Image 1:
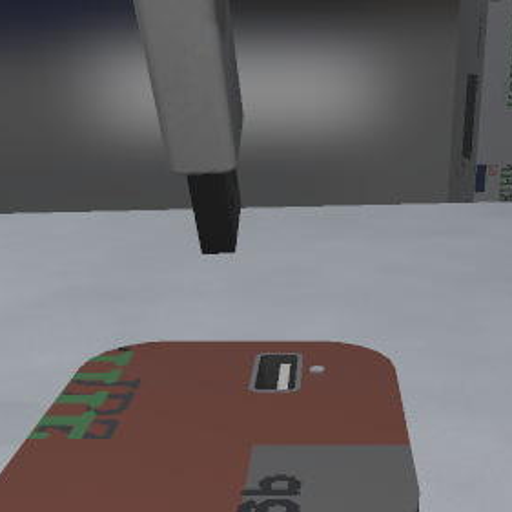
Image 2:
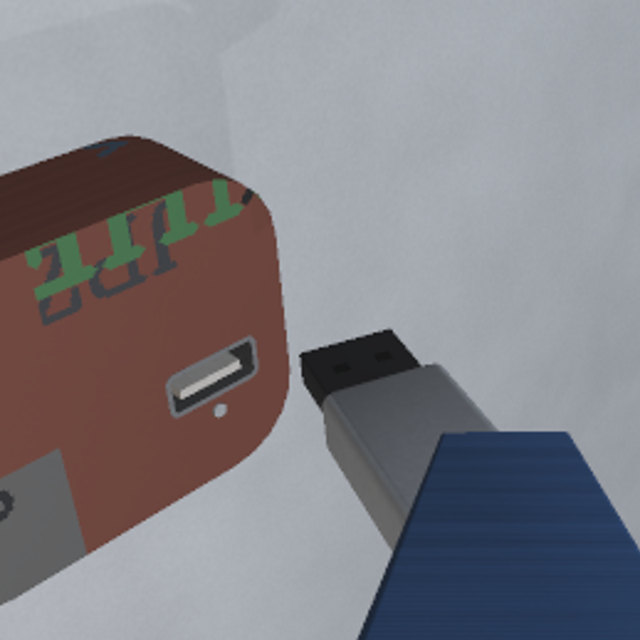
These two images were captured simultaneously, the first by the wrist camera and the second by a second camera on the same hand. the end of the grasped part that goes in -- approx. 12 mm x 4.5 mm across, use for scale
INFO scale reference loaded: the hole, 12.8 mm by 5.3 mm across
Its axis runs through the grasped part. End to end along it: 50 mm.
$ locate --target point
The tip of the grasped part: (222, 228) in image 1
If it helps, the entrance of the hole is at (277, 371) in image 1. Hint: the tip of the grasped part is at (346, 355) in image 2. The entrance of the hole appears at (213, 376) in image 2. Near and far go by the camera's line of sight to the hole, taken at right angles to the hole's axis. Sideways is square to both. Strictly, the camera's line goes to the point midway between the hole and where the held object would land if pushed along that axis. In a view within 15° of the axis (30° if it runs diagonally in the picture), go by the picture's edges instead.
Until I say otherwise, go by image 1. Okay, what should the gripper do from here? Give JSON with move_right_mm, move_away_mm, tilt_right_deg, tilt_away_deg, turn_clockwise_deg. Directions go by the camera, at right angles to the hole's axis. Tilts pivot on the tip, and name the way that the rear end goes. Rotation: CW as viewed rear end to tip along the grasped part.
{"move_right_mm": 6.5, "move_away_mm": -9.0, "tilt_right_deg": 5, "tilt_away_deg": 21, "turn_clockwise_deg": 0}
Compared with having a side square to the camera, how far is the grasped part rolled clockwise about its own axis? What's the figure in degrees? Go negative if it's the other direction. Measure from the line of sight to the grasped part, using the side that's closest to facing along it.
10
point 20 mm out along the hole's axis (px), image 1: (272, 221)
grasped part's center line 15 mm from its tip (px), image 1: (204, 122)
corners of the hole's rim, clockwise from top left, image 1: (261, 354), (298, 354), (294, 389), (253, 389)
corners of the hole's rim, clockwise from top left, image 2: (169, 381), (250, 339), (254, 371), (175, 414)
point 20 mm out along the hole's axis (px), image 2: (313, 443)
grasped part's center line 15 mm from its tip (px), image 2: (394, 419)
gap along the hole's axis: 17 mm
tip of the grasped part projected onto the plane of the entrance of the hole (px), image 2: (258, 303)
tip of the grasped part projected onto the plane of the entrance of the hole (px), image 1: (229, 349)
